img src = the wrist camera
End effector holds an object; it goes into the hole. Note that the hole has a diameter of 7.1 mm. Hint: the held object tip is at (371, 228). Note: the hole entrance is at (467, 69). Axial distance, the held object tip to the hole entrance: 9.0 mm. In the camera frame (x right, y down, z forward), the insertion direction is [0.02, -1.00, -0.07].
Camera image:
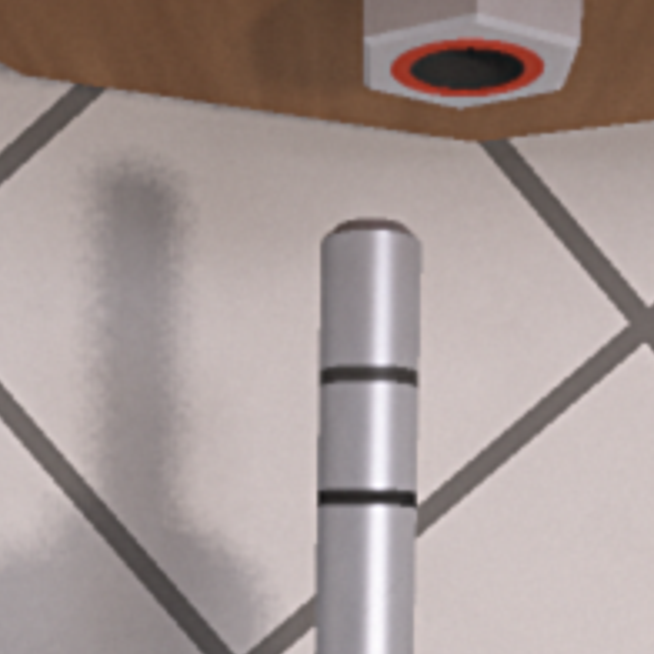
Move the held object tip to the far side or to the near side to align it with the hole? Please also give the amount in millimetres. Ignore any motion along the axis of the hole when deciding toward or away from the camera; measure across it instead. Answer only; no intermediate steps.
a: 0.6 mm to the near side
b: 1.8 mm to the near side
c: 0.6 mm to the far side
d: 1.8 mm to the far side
b

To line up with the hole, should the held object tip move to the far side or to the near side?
near side

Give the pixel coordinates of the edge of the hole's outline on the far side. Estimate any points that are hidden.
(464, 90)

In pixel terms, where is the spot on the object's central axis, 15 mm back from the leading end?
(367, 468)

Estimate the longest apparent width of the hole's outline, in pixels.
116

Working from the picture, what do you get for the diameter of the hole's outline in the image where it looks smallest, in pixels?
43

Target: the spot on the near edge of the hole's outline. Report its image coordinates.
(469, 46)

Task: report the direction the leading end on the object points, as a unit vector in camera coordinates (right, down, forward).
[0.02, -1.00, -0.07]

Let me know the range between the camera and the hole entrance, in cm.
9.4 cm

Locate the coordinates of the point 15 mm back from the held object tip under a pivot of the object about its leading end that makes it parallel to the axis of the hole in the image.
(366, 468)
